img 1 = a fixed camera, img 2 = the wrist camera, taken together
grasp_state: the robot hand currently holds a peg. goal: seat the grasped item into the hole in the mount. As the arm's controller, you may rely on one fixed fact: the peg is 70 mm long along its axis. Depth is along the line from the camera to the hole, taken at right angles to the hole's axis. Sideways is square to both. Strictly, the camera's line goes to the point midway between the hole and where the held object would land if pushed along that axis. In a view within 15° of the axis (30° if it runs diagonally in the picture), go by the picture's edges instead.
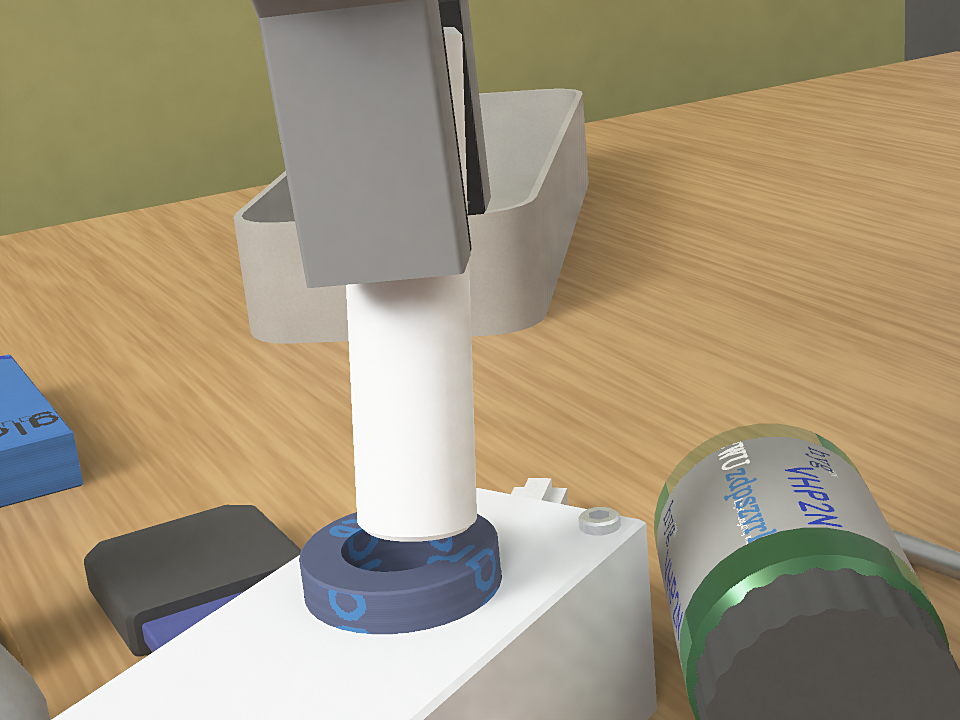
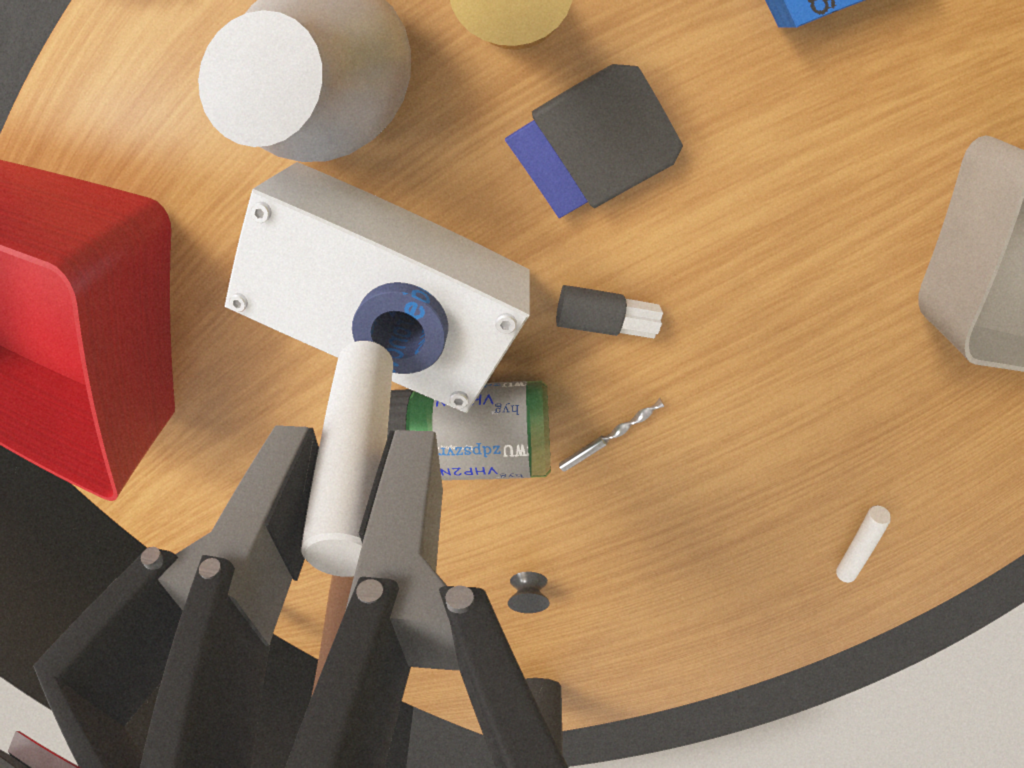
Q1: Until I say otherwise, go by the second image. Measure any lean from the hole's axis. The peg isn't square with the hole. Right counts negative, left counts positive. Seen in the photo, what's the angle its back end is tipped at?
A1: -9°
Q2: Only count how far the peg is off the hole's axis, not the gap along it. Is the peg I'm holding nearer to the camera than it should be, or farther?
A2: It's farther than it should be.
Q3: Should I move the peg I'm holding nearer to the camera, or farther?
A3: I should move it nearer.
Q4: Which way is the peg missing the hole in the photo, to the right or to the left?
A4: It's missing it to the left.
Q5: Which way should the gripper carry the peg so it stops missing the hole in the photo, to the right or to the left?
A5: It should carry it to the right.
